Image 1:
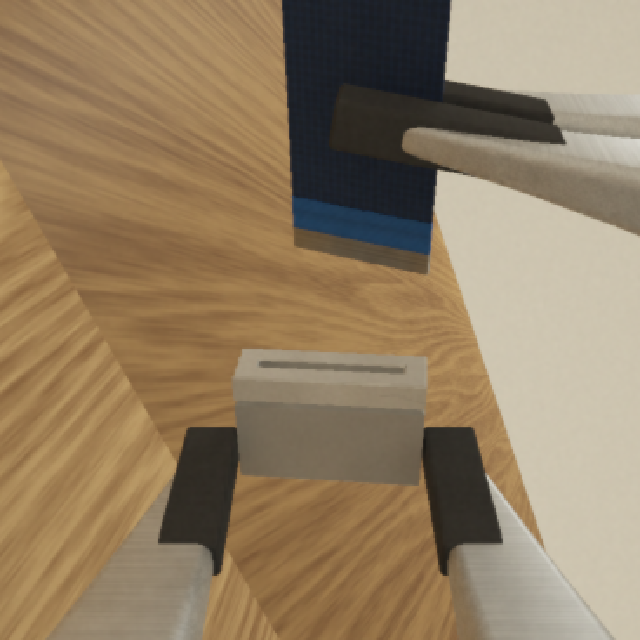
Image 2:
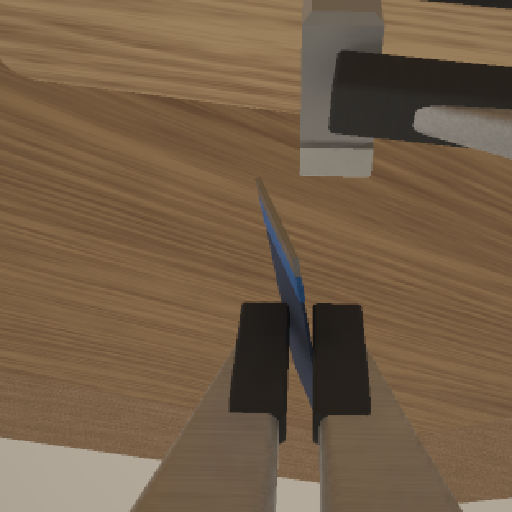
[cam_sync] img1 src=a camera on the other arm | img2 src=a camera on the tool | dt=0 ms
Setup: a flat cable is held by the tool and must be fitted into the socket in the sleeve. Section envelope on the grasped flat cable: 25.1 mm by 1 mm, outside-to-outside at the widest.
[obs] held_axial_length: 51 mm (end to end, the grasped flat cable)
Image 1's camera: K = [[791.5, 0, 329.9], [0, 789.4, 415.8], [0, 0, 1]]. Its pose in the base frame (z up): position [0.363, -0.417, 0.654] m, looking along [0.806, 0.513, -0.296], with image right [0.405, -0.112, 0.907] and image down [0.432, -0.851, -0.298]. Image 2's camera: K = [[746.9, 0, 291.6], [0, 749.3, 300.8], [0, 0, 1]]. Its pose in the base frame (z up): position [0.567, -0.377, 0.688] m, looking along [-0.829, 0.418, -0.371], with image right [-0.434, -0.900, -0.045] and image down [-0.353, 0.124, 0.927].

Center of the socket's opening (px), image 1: x=331, y=366
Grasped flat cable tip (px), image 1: x=360, y=259
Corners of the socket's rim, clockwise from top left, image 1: x=259, y=359, x=404, y=366, x=404, y=373, x=257, y=366
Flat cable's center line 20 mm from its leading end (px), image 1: x=361, y=152
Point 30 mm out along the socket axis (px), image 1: x=330, y=206
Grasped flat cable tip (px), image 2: x=275, y=214
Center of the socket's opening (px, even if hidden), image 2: x=333, y=117
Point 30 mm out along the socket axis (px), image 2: x=326, y=258
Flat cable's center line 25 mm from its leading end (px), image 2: x=294, y=316
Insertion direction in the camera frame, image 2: [0.00, -0.72, -0.69]
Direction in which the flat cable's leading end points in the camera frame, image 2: [-0.14, -0.72, -0.68]
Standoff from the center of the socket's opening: 16.7 mm
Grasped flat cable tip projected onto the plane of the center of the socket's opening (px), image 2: x=273, y=130
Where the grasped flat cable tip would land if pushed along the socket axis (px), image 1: x=358, y=340
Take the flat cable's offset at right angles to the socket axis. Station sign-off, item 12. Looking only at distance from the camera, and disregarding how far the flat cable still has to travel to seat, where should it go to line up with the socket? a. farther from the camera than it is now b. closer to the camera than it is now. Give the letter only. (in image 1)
b
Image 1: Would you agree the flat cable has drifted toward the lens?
No
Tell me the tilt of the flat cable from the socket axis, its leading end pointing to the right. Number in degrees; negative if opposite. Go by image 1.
0
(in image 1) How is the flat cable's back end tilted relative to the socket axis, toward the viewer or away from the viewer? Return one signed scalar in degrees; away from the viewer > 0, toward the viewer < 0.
-8
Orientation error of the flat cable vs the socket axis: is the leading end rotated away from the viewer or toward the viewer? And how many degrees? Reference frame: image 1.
8° away
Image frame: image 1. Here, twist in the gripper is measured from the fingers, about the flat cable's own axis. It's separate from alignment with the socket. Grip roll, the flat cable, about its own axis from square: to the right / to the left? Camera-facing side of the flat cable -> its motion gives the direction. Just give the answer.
Left
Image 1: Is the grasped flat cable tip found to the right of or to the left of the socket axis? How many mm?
5.0 mm right
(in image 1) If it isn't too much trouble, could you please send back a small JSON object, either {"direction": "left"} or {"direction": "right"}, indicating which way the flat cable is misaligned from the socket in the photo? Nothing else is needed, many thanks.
{"direction": "right"}
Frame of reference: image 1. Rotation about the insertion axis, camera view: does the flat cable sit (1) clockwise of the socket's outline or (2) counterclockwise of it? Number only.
1
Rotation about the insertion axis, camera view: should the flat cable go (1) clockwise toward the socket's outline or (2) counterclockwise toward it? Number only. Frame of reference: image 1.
2
